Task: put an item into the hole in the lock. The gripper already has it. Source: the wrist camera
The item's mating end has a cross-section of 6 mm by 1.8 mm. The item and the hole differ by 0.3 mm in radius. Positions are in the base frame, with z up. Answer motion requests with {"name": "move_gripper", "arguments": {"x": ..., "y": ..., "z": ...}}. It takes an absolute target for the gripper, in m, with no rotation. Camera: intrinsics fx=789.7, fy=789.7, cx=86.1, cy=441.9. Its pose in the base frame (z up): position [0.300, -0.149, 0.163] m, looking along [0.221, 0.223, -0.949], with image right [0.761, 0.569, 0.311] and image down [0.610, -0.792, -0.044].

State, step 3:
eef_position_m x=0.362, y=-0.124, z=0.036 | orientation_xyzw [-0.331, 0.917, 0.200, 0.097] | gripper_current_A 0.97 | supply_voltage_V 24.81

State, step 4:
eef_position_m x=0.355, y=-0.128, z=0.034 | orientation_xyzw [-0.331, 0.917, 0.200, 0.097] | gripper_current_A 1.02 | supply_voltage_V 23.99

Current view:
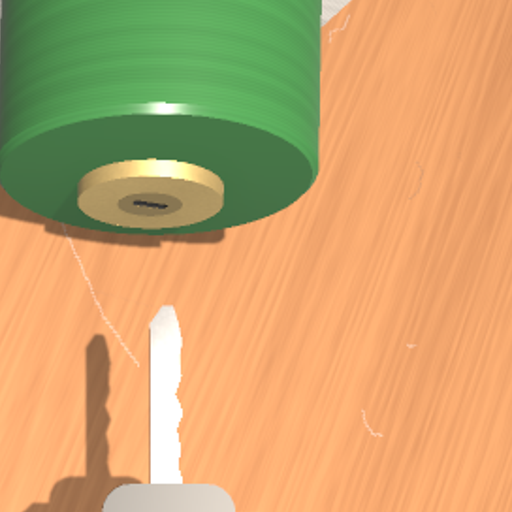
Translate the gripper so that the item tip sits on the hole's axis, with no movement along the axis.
{"name": "move_gripper", "arguments": {"x": 0.356, "y": -0.128, "z": 0.023}}
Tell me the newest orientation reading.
[-0.331, 0.917, 0.200, 0.097]
